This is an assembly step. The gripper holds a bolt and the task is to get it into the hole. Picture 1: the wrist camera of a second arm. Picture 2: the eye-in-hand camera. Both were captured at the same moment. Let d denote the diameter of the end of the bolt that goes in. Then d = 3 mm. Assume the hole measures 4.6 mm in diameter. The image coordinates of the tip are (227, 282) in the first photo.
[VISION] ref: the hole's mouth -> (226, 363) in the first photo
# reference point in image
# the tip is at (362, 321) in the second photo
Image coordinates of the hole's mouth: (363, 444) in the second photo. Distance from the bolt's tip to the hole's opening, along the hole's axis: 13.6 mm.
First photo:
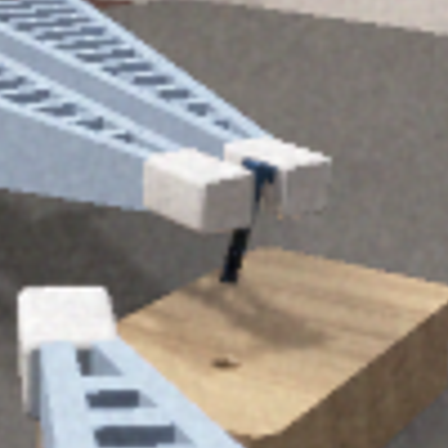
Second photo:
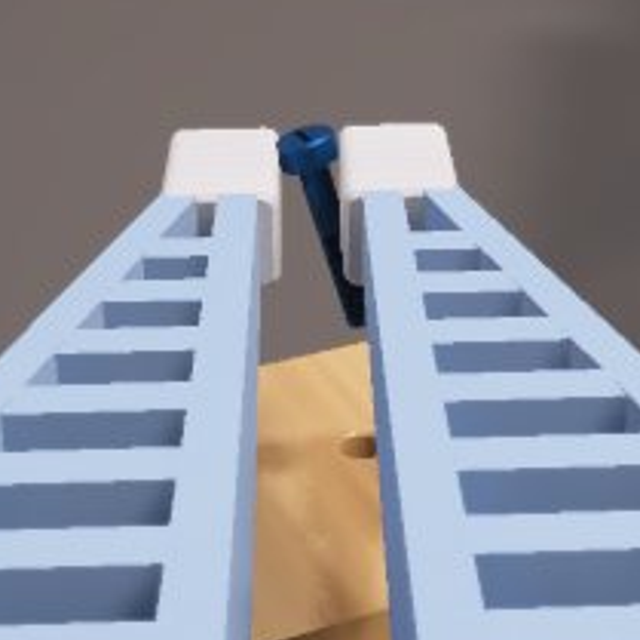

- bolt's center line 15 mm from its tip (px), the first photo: (252, 189)
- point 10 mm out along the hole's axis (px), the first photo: (228, 304)
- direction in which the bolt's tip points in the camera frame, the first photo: [-0.23, 0.94, 0.25]
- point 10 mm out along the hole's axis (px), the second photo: (361, 354)
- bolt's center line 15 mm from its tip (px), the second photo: (316, 180)
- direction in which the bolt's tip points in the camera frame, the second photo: [0.28, 0.90, 0.34]
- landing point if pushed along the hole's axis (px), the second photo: (363, 445)
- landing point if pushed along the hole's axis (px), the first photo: (225, 362)
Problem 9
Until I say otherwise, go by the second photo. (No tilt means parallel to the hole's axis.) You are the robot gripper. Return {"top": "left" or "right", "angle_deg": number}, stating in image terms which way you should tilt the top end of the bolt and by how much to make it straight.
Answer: {"top": "right", "angle_deg": 15.6}
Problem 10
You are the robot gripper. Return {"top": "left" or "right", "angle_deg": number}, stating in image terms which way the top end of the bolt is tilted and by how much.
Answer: {"top": "left", "angle_deg": 15.6}
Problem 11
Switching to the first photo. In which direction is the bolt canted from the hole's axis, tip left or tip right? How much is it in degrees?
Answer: left, 13.2 deg
